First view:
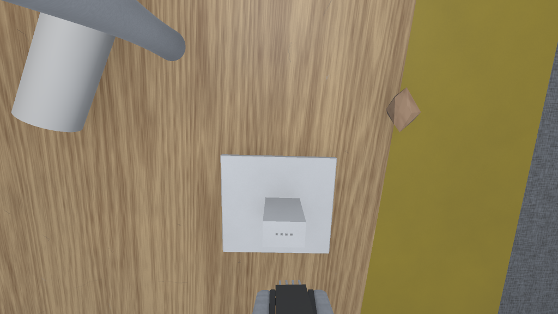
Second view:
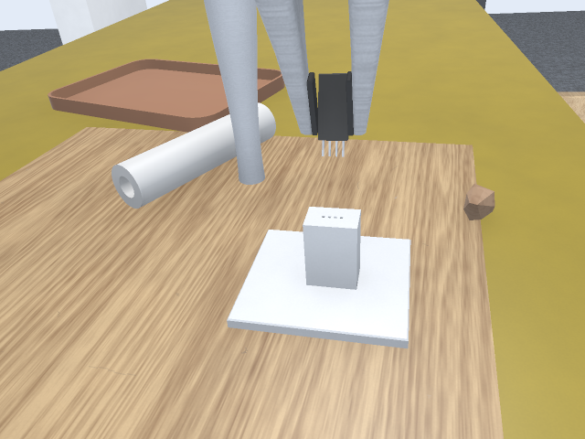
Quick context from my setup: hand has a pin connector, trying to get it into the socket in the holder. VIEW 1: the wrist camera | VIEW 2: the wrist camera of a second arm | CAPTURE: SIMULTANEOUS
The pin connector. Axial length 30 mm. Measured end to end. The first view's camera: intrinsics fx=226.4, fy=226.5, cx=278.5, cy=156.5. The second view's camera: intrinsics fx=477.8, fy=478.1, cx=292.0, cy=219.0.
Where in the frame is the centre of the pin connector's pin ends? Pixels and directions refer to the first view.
[289, 281]

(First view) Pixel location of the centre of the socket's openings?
[284, 234]

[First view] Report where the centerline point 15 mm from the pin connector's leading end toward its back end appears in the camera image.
[292, 303]

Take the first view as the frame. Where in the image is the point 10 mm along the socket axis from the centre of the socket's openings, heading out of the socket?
[284, 245]

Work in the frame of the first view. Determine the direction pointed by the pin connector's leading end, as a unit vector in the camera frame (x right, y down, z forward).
[-0.02, 0.06, 1.00]

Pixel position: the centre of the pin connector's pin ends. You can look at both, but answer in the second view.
[333, 156]

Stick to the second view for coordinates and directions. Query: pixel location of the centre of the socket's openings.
[332, 217]

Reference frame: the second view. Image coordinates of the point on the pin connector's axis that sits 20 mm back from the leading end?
[333, 102]

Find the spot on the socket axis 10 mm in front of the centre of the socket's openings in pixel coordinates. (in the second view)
[331, 196]

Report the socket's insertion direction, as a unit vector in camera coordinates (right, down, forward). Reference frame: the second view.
[0.06, 0.84, 0.54]

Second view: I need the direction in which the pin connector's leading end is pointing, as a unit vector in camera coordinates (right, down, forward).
[0.01, 0.95, 0.30]

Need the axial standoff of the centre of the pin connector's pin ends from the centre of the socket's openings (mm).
29

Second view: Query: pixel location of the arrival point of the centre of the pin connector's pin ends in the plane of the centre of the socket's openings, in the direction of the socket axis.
[334, 221]

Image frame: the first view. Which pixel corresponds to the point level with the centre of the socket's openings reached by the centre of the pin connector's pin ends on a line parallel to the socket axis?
[286, 239]

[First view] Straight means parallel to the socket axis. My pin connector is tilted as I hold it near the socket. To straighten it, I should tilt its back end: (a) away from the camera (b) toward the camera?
a

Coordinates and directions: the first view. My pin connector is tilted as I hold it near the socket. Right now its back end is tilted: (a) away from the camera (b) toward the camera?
b

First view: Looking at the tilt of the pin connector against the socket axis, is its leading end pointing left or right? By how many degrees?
1° left

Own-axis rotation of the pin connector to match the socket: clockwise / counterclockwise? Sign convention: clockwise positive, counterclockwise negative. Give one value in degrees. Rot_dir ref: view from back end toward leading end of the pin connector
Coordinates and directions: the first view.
2

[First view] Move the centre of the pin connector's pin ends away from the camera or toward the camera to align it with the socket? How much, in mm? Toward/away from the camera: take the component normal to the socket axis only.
3 mm toward

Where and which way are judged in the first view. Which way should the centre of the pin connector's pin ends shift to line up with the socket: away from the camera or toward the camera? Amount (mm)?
3 mm toward

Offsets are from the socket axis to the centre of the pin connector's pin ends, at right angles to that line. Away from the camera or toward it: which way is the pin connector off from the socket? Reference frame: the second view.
toward

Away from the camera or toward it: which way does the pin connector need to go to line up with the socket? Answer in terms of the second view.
away
